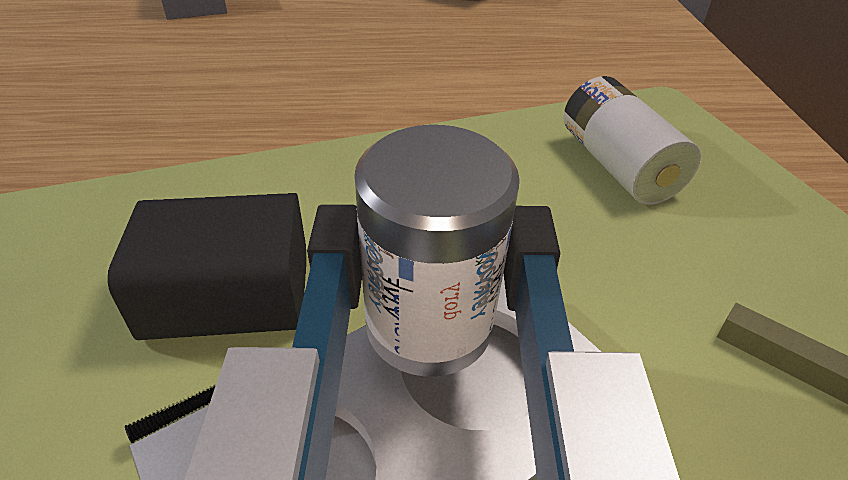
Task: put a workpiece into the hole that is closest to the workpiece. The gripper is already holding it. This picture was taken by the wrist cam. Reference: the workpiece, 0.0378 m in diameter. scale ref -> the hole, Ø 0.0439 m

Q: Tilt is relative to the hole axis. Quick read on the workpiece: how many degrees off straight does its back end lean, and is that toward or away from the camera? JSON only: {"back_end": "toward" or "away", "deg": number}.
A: {"back_end": "toward", "deg": 2.4}
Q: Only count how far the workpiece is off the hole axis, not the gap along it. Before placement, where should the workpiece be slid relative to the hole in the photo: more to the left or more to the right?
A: It should be slid more to the right.
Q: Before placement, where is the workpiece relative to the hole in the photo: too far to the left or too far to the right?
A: It's too far to the left.
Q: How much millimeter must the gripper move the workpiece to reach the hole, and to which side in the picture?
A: 14.4 mm to the right
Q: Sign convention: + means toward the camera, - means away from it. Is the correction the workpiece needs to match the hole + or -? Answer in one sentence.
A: The correction is +.
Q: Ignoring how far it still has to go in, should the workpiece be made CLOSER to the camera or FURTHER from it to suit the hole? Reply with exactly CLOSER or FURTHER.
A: CLOSER
